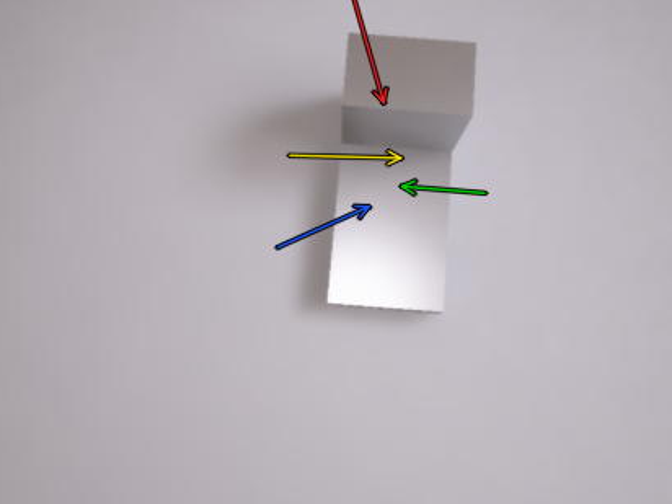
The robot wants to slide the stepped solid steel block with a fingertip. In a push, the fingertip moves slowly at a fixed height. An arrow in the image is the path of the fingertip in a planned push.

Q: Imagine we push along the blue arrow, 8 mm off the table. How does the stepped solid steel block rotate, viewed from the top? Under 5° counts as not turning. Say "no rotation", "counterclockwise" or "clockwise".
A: counterclockwise
